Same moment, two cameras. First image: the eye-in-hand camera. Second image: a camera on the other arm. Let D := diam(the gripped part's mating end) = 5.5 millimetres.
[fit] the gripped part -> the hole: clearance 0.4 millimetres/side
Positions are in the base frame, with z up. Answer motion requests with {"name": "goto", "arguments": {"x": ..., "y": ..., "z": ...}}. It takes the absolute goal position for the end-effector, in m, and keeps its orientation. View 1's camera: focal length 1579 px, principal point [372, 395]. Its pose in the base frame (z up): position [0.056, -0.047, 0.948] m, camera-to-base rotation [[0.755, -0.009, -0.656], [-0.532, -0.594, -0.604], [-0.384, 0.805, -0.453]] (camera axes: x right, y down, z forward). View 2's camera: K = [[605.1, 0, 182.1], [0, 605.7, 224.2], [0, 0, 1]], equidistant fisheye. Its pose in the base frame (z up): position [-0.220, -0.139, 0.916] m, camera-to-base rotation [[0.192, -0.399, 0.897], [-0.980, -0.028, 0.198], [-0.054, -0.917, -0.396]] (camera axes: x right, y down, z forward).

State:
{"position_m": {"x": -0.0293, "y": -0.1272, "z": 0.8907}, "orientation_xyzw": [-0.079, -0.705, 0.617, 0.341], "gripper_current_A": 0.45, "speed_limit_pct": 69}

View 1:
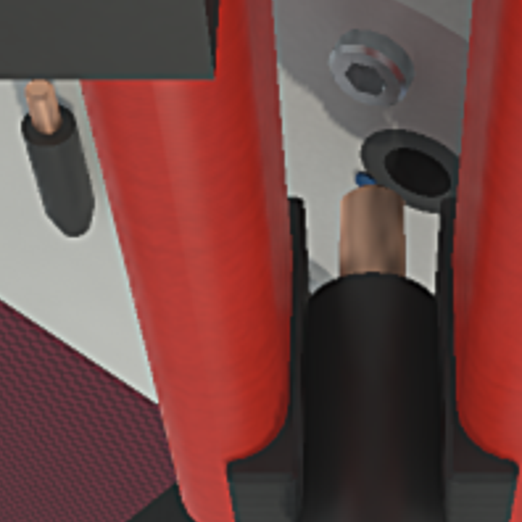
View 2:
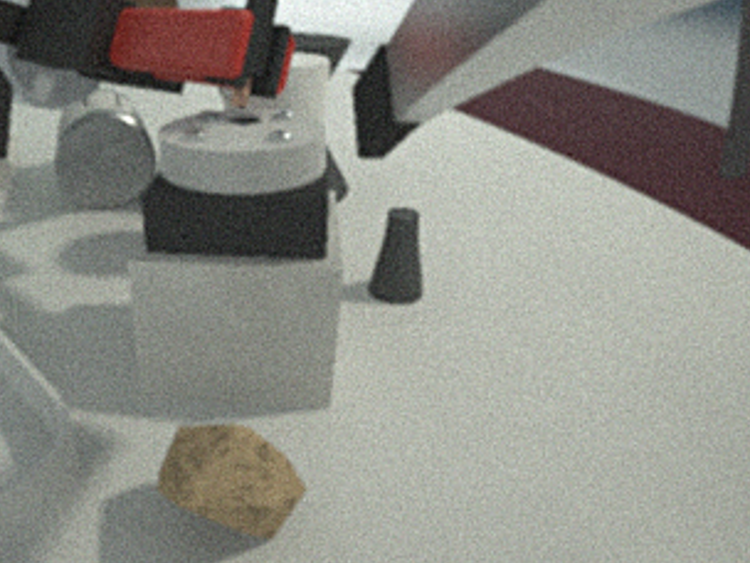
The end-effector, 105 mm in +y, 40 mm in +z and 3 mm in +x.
{"name": "goto", "arguments": {"x": -0.0263, "y": -0.0222, "z": 0.9307}}
